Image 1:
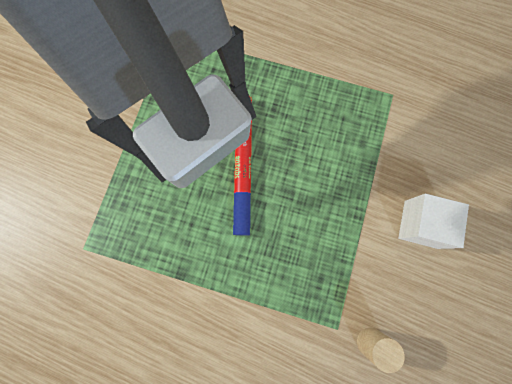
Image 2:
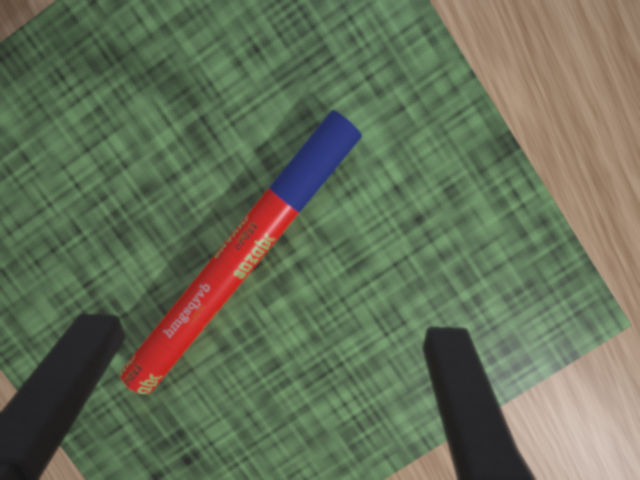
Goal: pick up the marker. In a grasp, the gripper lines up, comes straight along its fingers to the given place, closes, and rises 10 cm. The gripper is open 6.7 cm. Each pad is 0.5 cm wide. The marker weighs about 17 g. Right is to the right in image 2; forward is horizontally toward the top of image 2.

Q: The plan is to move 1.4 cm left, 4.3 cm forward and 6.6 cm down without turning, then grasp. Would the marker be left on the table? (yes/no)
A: yes

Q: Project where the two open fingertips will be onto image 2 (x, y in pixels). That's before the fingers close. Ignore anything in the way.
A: [168, 161] and [346, 167]

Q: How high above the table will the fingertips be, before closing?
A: 2.1 cm

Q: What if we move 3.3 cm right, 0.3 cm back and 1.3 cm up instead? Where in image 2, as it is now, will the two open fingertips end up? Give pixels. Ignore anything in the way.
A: [261, 364] and [611, 377]

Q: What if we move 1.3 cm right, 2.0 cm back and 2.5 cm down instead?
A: [212, 366] and [445, 375]
